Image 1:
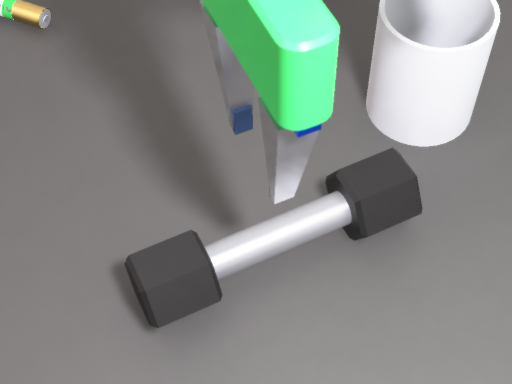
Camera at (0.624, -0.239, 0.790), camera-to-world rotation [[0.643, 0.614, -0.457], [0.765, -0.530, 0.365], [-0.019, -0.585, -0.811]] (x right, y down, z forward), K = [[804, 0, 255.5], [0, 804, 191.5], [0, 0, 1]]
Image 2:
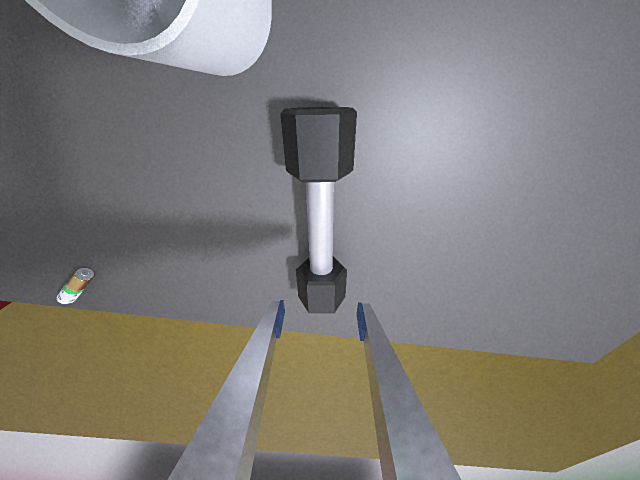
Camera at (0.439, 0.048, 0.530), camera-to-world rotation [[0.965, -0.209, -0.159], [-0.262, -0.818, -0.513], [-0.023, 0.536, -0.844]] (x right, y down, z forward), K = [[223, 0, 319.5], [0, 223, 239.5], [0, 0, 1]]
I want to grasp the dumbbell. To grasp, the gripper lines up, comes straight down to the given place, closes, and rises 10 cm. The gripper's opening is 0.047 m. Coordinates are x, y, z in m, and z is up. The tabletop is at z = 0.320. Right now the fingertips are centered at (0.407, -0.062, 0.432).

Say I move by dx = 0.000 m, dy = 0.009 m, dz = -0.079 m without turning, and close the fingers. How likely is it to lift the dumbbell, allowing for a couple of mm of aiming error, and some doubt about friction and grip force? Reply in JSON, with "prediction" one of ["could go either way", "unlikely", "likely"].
{"prediction": "unlikely"}
